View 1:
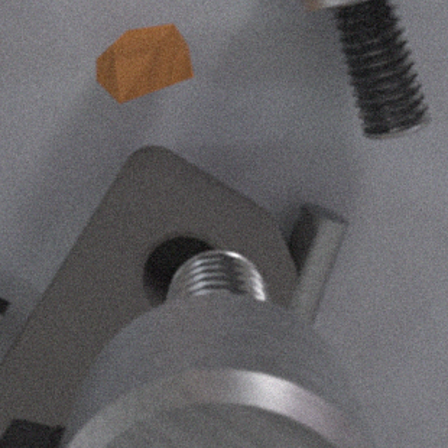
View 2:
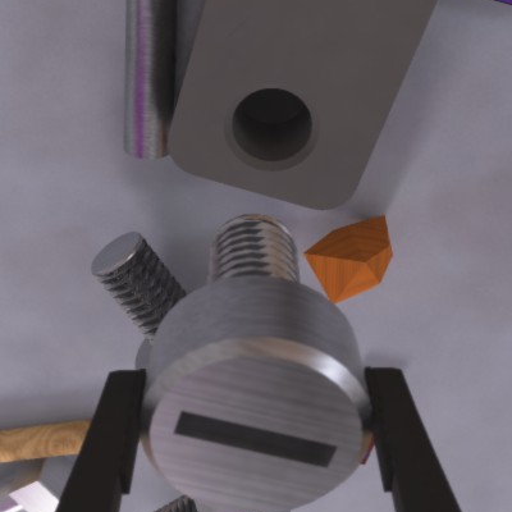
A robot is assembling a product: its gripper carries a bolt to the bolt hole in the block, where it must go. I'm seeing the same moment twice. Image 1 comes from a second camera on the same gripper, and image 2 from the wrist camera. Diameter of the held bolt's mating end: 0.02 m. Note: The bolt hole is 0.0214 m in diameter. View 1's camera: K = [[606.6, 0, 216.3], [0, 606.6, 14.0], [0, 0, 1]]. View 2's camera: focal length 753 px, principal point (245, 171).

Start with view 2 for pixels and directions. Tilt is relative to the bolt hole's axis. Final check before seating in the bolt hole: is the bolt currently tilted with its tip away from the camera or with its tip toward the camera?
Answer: It is tilted with its tip 2° away from the camera.

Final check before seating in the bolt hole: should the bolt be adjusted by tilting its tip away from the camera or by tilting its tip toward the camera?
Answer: It should be adjusted by tilting its tip 2° toward the camera.

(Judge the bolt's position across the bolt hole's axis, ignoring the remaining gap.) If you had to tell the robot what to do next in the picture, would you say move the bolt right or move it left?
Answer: I'd say move it right.

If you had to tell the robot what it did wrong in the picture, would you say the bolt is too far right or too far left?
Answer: I'd say it's too far left.

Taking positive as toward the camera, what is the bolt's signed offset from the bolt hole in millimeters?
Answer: -13.5 mm

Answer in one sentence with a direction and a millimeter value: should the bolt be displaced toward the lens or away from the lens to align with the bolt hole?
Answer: It should be displaced 13.5 mm toward the lens.

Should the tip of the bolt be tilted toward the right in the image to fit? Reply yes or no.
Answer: yes

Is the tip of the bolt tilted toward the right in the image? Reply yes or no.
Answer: no
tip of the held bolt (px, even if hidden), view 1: (218, 299)
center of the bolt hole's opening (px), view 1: (183, 281)
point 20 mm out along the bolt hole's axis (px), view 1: (183, 320)
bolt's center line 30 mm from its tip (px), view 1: (218, 398)
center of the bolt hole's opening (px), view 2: (271, 128)
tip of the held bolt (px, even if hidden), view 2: (253, 249)
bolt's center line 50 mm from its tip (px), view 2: (255, 407)
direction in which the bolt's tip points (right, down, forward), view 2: [0.00, -0.44, 0.90]
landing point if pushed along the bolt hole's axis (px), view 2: (258, 173)
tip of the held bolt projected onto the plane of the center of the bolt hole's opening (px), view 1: (211, 233)

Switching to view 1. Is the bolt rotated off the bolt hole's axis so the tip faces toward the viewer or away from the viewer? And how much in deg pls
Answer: toward, 1°
